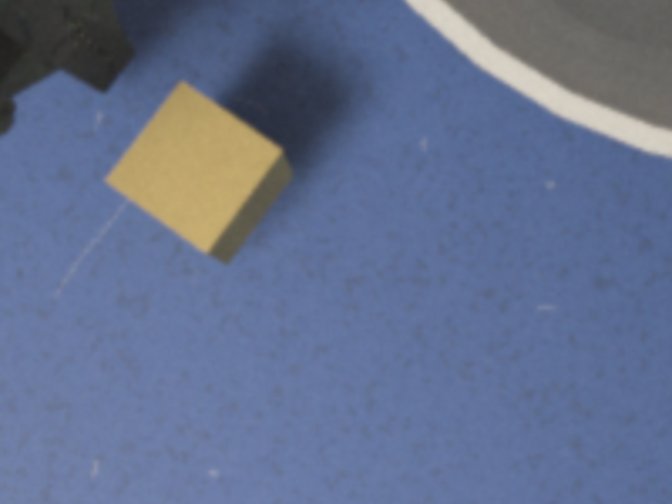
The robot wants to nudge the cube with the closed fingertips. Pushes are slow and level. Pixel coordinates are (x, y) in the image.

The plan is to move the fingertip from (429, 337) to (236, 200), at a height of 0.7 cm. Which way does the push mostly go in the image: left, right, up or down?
left

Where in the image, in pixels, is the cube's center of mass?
(205, 177)

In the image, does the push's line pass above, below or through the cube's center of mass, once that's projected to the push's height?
Through it

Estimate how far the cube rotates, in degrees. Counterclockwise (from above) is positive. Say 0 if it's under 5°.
0
